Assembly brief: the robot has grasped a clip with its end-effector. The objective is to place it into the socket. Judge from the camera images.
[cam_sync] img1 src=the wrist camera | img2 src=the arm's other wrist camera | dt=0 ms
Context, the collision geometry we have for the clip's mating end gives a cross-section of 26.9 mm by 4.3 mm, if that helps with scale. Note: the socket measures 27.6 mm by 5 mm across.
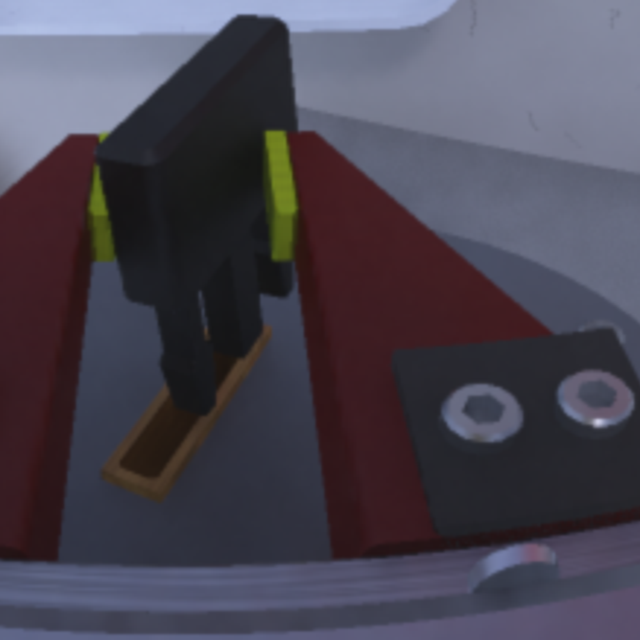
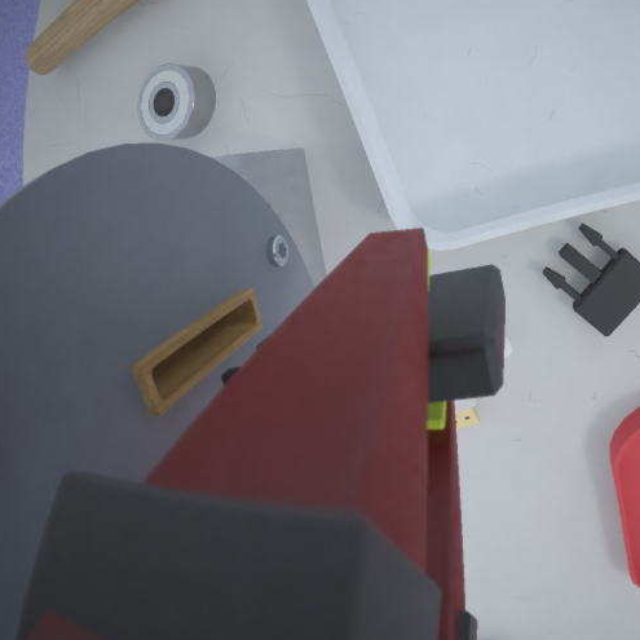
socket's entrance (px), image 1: [192, 394]
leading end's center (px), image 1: [237, 343]
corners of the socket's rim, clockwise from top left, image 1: [223, 319], [258, 329], [155, 481], [116, 465]
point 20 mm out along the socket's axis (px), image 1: [188, 275]
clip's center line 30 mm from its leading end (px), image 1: [207, 130]
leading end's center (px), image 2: [266, 352]
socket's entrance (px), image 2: [211, 342]
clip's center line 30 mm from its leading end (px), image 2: [453, 322]
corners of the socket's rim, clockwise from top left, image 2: [149, 370], [251, 297], [258, 323], [162, 403]
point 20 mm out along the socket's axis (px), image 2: [327, 338]
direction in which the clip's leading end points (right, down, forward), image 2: [-0.95, 0.14, 0.29]
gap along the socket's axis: 6.7 mm
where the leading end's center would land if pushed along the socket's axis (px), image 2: [233, 353]
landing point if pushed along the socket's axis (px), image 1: [237, 380]
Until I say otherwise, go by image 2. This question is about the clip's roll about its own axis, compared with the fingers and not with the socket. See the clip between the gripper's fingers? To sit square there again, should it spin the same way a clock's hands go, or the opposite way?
It should spin the opposite way to a clock's hands, by 28°.
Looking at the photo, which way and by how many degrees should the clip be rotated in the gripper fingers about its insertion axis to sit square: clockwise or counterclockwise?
counterclockwise, 28°
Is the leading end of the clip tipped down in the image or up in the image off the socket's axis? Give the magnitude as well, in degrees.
down, 6°
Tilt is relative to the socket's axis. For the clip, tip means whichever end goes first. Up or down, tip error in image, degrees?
Down 6°
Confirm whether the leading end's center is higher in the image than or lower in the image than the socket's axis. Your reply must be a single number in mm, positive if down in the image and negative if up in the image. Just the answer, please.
1.7
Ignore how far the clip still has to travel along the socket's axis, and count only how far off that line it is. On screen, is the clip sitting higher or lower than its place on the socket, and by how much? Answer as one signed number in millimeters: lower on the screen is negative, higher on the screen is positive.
-1.7 mm
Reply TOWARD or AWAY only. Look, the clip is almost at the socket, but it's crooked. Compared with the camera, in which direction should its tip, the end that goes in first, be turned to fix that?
TOWARD
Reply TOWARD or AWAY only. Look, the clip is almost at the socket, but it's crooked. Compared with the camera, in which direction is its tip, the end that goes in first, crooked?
AWAY
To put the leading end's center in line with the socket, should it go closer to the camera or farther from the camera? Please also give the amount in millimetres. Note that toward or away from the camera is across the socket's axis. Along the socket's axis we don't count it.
closer, 5.6 mm
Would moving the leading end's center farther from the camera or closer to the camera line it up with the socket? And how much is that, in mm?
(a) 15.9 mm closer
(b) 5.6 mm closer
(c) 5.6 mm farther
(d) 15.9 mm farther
b
